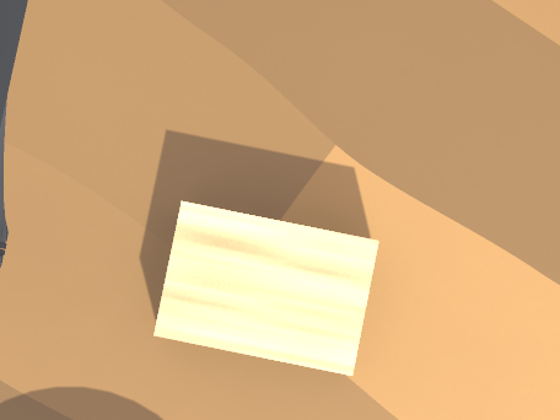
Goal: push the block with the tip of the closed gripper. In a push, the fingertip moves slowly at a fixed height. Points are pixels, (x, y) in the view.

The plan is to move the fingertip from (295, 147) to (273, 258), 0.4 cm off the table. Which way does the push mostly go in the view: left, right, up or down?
down

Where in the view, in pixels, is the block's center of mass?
(266, 289)

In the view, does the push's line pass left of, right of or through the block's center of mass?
Through it

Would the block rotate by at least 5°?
No.
